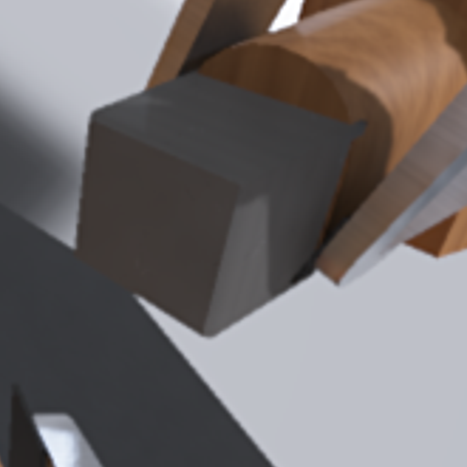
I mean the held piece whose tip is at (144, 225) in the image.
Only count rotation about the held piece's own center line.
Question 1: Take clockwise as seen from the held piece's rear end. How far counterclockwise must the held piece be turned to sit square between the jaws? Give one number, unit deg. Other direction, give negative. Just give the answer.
+17

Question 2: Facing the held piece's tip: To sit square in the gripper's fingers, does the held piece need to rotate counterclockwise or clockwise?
clockwise

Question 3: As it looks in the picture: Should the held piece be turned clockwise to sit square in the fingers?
yes

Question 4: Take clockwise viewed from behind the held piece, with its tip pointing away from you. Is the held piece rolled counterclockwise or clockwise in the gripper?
clockwise
